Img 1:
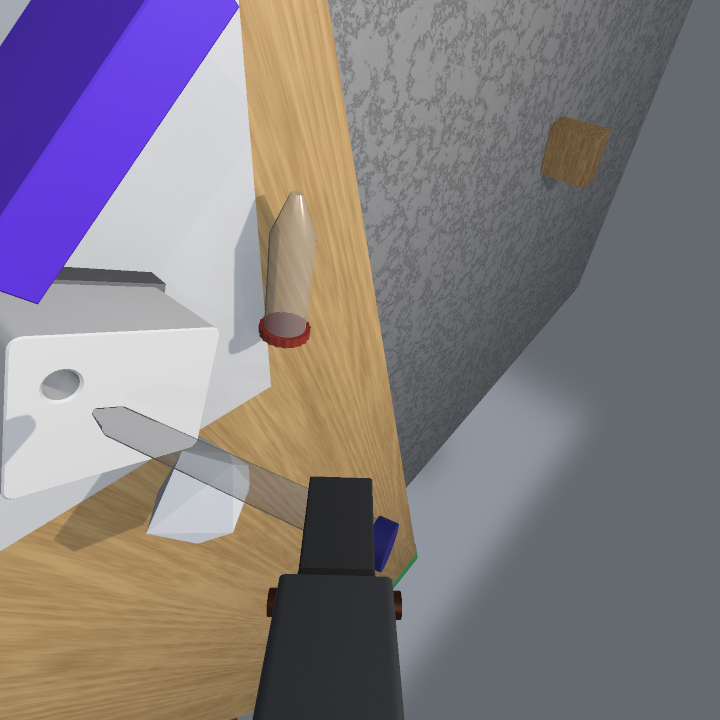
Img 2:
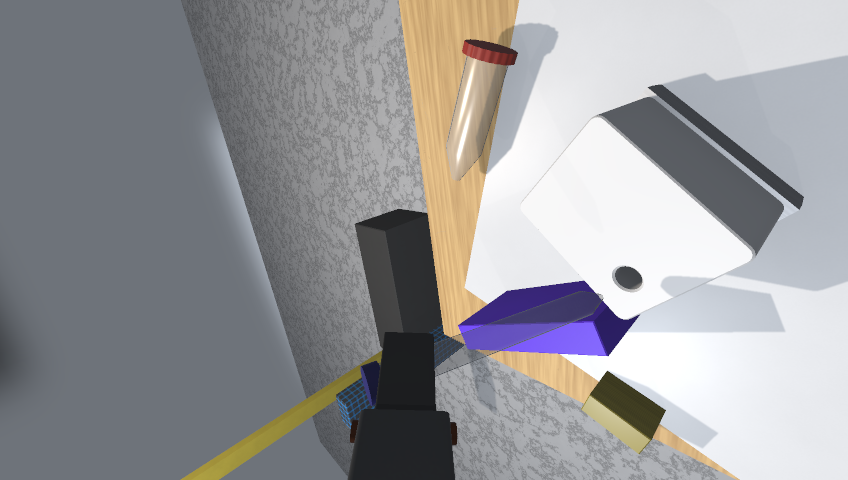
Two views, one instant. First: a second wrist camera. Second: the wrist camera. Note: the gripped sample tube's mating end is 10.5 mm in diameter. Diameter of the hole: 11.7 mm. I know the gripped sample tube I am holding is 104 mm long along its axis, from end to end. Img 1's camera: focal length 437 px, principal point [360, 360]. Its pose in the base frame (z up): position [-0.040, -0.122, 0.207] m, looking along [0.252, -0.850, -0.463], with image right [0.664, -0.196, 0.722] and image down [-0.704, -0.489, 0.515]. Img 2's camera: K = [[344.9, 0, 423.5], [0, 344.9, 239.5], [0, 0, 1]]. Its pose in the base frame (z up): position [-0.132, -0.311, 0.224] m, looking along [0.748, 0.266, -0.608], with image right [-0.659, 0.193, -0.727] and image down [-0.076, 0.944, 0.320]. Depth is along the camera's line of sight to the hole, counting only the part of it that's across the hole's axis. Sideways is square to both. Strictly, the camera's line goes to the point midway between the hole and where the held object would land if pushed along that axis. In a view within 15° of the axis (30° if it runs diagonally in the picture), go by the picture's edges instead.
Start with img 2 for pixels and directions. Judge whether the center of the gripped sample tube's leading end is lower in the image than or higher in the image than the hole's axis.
Higher

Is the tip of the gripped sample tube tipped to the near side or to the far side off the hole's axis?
Near side

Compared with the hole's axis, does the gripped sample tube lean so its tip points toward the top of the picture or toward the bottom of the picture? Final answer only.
Down

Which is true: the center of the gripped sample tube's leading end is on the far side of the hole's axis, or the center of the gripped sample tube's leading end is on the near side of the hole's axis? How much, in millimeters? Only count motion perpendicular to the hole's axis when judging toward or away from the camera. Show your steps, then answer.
Img 2: tip at [600, 296], hole at [627, 278]
Img 1: tip at [95, 412], hole at [62, 386]
Let g be the gap along the axis, d the offset away from img 2's camera, and s the offset downward in img 2
s ≈ -2.1 mm
In img 2 it looks 12.6 mm out along the axis: 0.59 g + 0.81 d + 0.01 s = 12.6
In img 1 it looks 12.2 mm out along the axis: 0.59 g - 0.74 d - 0.32 s = 12.2
Solving: g = 20.4 mm, d = 0.7 mm
Answer: Far side, 0.7 mm
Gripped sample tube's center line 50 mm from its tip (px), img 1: [219, 469]
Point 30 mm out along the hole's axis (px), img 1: [102, 430]
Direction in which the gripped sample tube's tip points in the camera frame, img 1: [-0.91, -0.30, 0.30]
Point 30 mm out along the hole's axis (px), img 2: [595, 310]
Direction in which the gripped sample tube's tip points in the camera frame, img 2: [0.91, -0.22, 0.36]
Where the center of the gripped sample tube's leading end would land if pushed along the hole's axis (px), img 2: [622, 276]
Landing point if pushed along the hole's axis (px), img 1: [69, 383]

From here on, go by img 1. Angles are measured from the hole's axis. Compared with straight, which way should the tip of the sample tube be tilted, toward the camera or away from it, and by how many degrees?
Away from the camera, 4°

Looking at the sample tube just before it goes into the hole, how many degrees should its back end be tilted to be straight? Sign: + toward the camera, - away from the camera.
+4°
